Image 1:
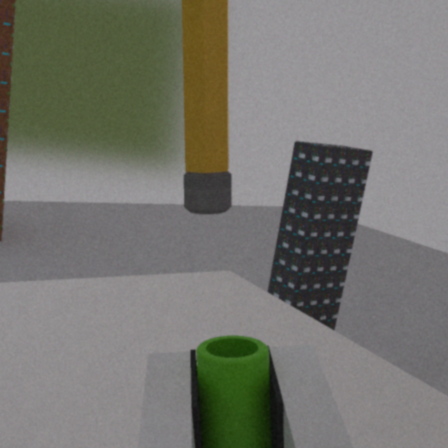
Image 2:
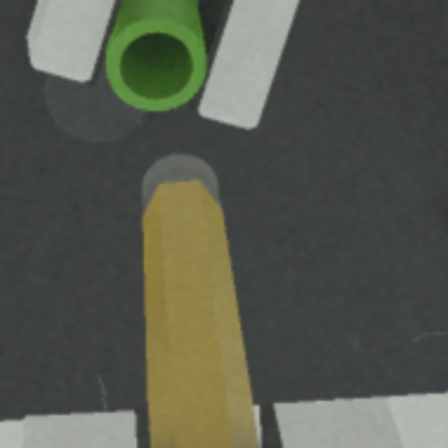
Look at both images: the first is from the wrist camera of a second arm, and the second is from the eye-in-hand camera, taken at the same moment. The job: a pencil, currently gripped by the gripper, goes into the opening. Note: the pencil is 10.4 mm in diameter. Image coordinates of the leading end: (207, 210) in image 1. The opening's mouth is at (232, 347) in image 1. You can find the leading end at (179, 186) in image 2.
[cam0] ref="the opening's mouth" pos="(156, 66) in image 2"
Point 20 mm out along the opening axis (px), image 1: (228, 258)
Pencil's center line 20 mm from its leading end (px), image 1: (206, 117)
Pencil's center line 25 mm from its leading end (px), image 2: (187, 269)
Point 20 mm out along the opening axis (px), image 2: (160, 121)
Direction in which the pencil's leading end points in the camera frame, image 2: [0.05, -0.31, 0.95]
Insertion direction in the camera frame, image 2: [0.04, -0.38, 0.92]
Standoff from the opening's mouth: 30 mm
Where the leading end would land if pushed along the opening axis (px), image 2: (170, 95)
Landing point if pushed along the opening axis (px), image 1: (214, 341)
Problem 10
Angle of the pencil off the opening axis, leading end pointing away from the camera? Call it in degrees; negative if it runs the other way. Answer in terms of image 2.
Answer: +5
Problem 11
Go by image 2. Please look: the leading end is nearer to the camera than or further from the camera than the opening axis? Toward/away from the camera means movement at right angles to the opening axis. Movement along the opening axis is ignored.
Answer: Further
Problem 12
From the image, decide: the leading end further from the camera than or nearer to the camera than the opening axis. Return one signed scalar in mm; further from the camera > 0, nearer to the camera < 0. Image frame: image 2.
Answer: +5
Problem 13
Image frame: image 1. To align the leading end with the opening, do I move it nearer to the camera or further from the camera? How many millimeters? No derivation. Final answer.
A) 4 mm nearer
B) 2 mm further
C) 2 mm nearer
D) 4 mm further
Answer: A
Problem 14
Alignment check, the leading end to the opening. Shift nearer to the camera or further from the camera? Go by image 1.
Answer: Nearer
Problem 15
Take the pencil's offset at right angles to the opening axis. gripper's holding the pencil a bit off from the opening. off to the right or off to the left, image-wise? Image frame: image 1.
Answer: to the left
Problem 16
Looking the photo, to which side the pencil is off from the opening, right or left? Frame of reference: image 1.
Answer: Left
